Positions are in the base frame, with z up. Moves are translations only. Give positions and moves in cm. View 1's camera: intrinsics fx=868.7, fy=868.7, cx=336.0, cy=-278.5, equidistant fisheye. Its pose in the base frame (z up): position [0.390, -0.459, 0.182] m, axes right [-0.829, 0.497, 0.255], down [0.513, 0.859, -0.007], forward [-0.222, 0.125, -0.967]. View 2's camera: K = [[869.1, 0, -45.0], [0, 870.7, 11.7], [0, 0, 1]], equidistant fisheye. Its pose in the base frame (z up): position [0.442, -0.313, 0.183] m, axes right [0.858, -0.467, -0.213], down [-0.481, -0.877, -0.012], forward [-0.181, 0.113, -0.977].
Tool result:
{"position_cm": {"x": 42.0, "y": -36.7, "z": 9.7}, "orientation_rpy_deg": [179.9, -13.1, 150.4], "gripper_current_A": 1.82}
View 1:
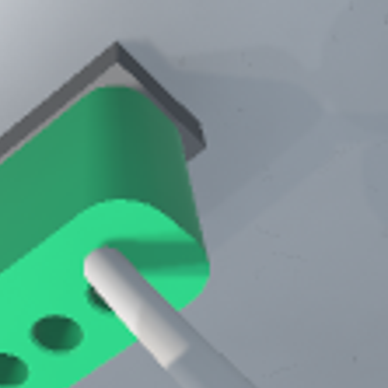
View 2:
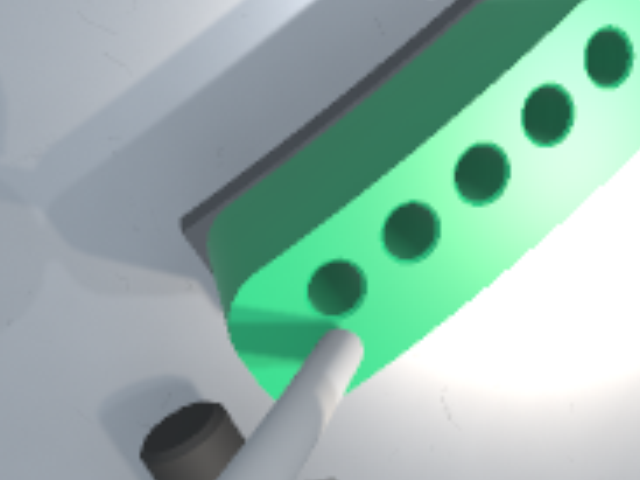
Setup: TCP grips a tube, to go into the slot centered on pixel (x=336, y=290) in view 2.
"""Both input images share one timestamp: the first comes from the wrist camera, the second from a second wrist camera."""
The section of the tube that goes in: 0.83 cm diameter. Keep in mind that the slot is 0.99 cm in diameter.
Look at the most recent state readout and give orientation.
[179.9, -13.1, 150.4]
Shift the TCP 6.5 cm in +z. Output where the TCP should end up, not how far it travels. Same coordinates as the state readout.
{"x": 42.0, "y": -36.7, "z": 16.2}
